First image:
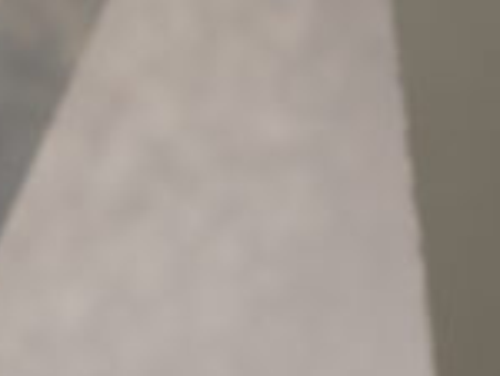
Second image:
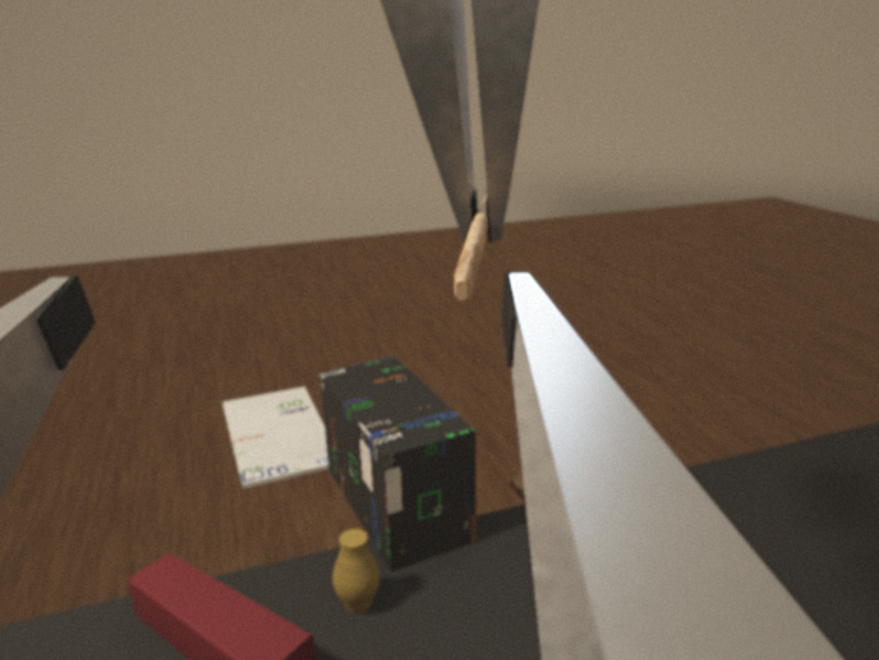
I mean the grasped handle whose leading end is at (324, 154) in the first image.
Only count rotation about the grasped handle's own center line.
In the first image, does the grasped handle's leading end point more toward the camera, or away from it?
Away
